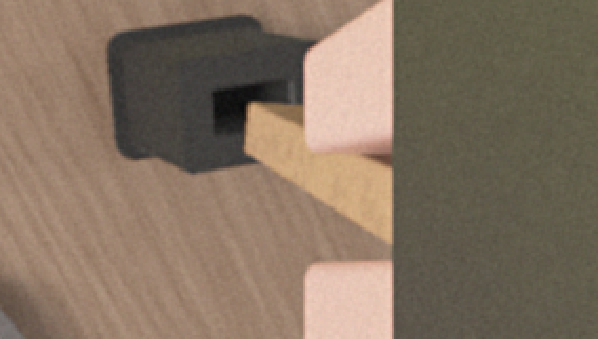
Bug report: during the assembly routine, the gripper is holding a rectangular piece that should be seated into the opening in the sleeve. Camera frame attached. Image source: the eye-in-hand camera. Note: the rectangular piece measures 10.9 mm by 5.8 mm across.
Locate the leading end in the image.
(294, 130)
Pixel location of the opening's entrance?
(253, 107)
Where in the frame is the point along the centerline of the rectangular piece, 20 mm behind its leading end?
(343, 154)
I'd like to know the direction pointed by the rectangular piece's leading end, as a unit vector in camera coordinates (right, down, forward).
[-0.05, -0.23, 0.97]
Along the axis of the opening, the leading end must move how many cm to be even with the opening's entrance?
2.6 cm
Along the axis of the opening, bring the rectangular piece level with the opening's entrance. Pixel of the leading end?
(211, 103)
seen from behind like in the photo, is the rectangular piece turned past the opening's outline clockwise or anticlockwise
clockwise
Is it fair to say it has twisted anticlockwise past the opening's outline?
No
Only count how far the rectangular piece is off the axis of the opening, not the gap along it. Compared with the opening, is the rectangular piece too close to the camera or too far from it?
Too close
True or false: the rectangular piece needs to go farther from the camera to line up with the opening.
True
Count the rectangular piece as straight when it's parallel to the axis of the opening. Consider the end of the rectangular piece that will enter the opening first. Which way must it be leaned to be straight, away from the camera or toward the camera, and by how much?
Toward the camera, 11°
